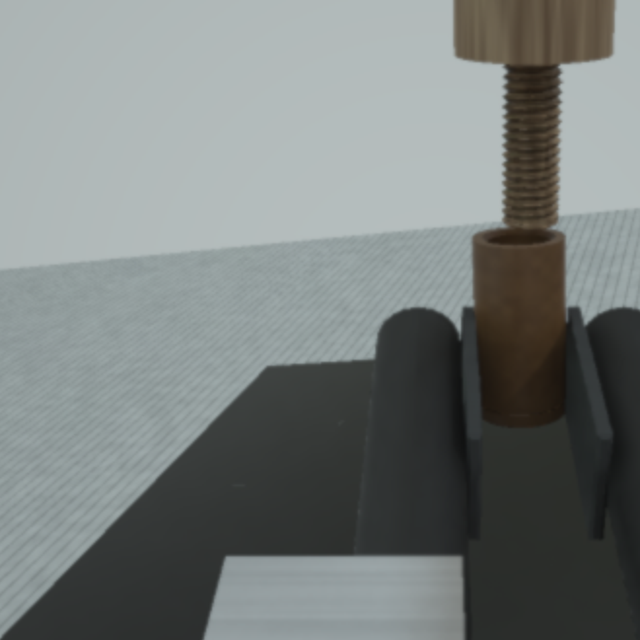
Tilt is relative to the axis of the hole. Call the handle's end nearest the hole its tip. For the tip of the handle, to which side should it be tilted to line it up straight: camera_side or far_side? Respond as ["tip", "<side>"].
["tip", "camera_side"]

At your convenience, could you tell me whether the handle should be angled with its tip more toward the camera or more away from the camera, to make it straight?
Toward

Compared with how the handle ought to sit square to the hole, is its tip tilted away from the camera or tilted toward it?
Away from the camera

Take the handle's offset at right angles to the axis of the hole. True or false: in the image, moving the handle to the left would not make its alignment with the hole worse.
True

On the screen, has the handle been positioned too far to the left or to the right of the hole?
It has been positioned too far to the right.
